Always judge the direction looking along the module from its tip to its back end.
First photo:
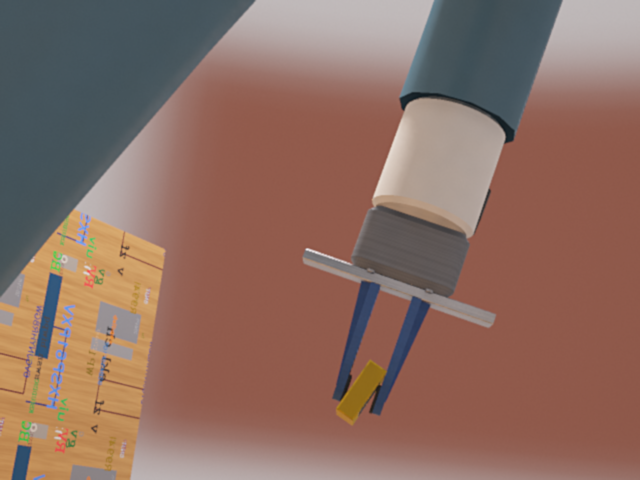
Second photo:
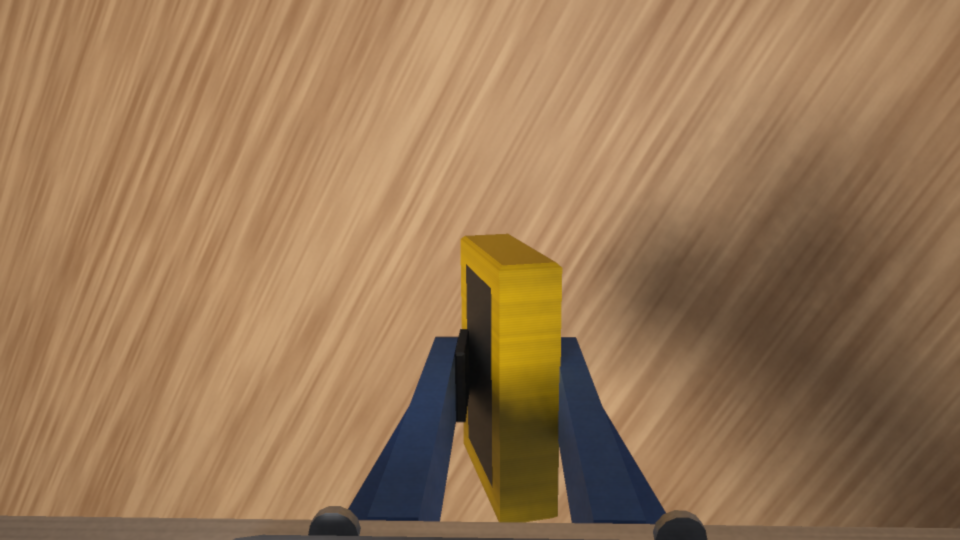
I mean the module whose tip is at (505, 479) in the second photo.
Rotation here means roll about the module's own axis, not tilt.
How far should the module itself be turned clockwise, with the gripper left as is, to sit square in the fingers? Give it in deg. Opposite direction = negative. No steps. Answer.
-15

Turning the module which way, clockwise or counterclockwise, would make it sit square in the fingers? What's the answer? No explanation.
Counterclockwise
